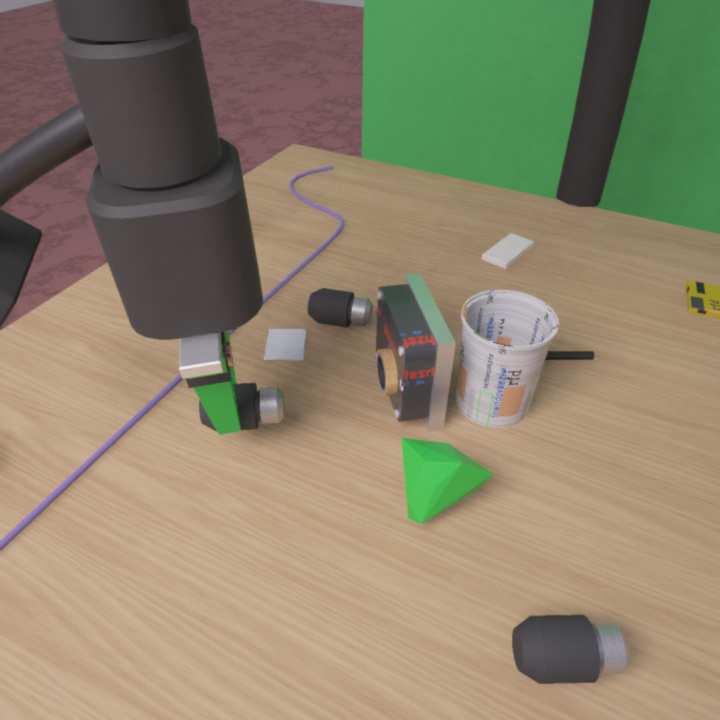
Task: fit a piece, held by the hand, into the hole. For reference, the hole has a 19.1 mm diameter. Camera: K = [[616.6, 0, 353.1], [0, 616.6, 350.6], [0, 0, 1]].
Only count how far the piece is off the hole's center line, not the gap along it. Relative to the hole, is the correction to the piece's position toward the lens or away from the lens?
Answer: Away from the lens
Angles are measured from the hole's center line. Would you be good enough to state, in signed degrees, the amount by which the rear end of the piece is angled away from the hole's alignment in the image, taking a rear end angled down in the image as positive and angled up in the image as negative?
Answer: -4.4°
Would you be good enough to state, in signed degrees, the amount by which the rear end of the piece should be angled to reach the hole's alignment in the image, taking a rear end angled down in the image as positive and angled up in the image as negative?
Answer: +4.4°
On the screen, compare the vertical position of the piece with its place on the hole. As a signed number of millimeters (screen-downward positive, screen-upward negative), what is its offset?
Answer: +10.1 mm
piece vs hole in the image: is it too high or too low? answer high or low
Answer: low
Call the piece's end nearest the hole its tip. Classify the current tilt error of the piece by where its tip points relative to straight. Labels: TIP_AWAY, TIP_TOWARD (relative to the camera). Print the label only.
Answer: TIP_TOWARD
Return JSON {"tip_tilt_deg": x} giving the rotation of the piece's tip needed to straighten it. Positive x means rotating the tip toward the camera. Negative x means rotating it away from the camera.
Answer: {"tip_tilt_deg": -5.3}
